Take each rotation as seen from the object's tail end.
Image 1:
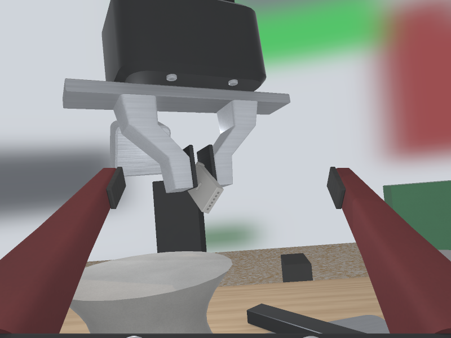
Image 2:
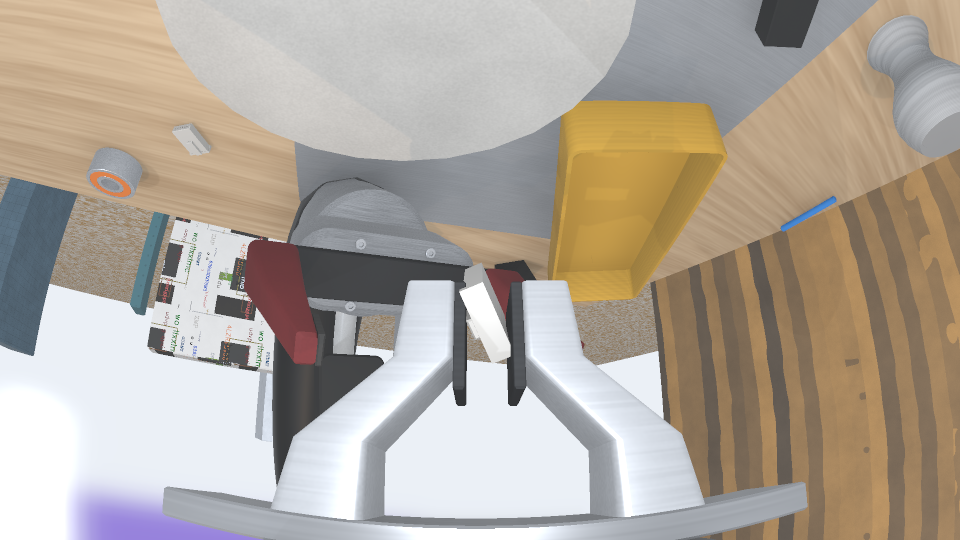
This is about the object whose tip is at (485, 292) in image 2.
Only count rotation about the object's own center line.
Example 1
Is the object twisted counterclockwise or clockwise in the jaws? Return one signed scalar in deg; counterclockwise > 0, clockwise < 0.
23.5
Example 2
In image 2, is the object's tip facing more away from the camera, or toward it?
Away
